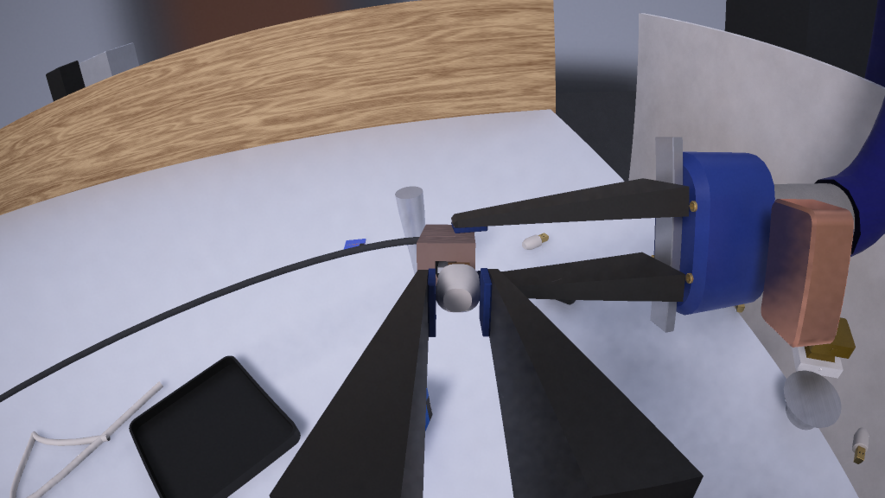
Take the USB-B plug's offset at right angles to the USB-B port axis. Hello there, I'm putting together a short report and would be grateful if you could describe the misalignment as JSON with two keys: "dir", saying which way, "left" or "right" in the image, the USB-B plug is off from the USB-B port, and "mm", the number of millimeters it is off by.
{"dir": "right", "mm": 5}
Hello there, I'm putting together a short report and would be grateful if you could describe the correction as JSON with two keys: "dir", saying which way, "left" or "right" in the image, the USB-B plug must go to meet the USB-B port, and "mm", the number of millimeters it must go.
{"dir": "left", "mm": 5}
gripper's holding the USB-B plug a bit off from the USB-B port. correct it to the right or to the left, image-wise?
to the left
